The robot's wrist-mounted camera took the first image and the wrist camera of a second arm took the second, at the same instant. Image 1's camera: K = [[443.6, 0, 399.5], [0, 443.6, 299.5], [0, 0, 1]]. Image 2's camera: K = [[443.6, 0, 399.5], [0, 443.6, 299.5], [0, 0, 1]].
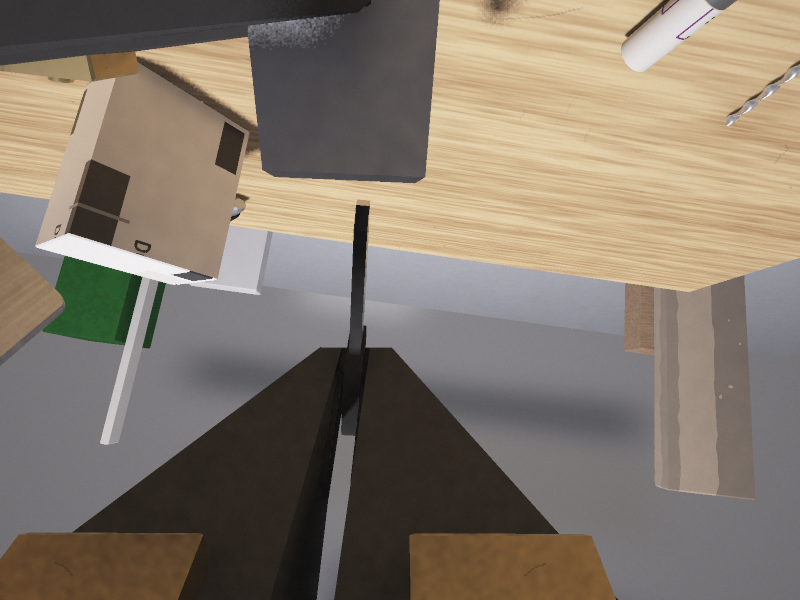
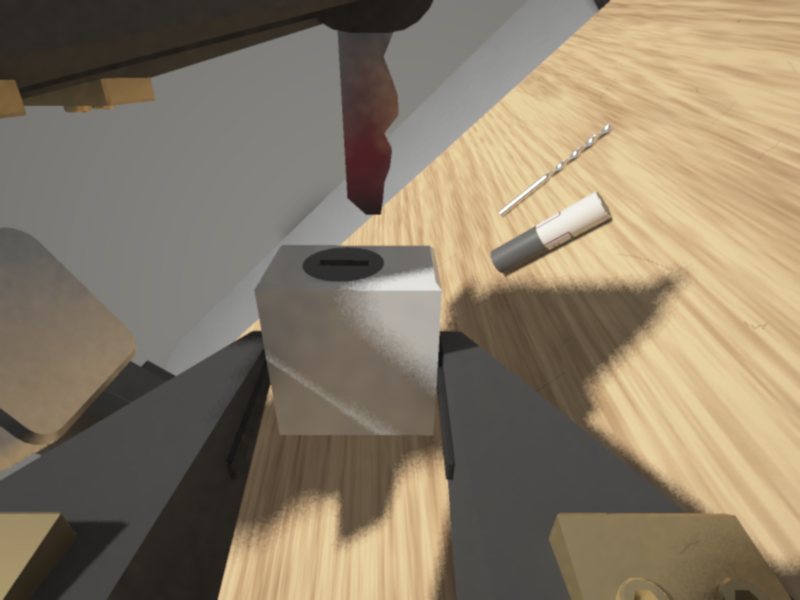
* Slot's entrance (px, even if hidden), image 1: (349, 153)
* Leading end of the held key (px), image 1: (363, 202)
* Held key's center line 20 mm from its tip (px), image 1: (358, 308)
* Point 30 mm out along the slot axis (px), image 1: (350, 330)
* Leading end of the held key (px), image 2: (373, 212)
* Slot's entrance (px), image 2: (343, 263)
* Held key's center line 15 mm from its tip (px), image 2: (371, 122)
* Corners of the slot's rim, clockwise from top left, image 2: (319, 260), (369, 260), (368, 266), (317, 265)
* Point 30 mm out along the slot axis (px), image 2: (332, 79)
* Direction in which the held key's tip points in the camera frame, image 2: [-0.01, 0.85, 0.52]
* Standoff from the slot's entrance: 9 mm
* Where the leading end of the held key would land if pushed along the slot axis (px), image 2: (374, 259)
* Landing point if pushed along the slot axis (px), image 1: (363, 145)
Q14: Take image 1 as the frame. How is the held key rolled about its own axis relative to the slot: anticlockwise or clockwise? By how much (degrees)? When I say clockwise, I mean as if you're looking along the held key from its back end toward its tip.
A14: 1.4 deg anticlockwise
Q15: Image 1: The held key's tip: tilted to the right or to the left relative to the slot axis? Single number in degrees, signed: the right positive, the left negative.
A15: +2.2
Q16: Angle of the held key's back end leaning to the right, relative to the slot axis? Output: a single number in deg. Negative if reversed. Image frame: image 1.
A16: -2.2
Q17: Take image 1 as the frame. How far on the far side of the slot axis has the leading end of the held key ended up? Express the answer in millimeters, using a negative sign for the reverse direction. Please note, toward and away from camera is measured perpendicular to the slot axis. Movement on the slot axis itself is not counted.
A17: +5
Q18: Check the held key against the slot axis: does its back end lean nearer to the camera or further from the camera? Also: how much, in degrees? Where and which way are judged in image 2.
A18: 2.2 deg nearer
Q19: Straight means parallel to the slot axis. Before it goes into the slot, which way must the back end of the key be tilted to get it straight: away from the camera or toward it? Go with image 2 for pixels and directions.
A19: The back end must be tilted 2.2° away from the camera.
